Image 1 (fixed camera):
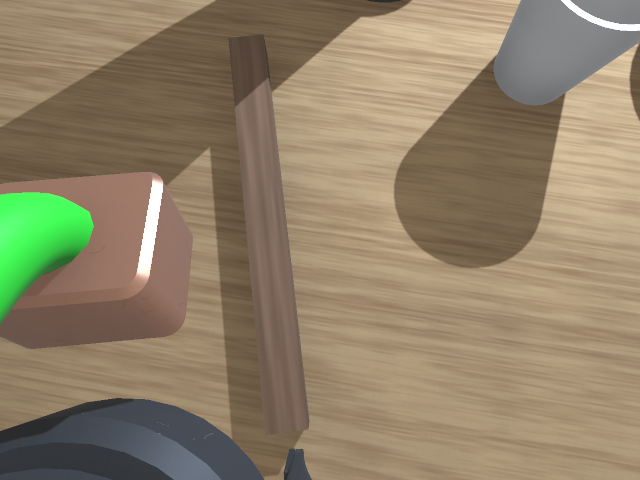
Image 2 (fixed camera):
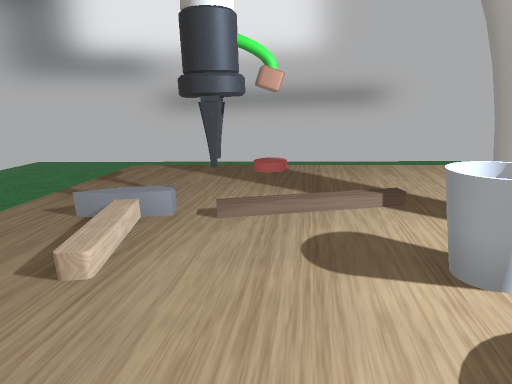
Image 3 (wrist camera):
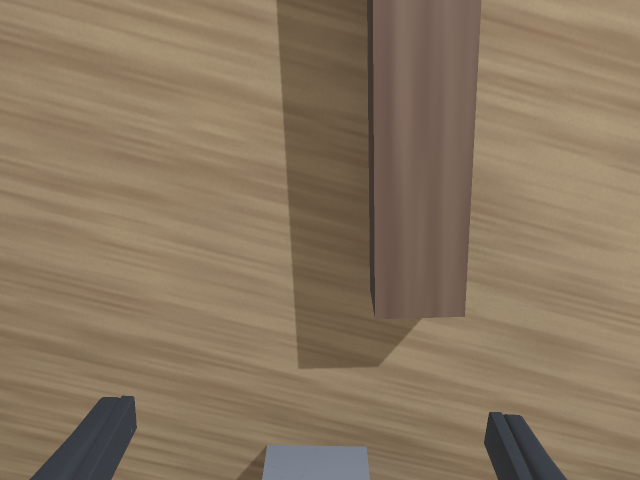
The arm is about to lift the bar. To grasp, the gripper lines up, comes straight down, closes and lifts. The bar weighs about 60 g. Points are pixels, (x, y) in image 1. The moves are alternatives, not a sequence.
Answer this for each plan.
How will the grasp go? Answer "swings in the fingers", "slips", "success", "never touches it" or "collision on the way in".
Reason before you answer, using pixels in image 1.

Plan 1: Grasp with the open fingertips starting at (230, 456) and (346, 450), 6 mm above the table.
Way in: clear.
Between the pads: nothing. They close 9 mm to the side of it.
Answer: never touches it

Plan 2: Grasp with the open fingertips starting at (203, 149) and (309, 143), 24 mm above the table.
Way in: clear.
Between the pads: nothing. They close 6 mm short of it.
Answer: never touches it

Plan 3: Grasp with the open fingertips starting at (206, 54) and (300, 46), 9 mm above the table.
Way in: clear.
The fingers overlap it by 9 mm from their tips.
Width at the pads: 22 mm
Once gripped, the pads press on it head-on.
Weight: about 60 g
Center of mass: (266, 217), 116 mm horizontally from the middle of where it's gripped
The pads can hold that.
Answer: success

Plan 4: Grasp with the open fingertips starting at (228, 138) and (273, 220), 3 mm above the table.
Way in: a finger hits the bar at (277, 213).
Answer: collision on the way in

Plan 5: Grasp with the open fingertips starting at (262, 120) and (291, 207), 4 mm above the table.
Way in: a finger hits the bar at (253, 107).
Answer: collision on the way in
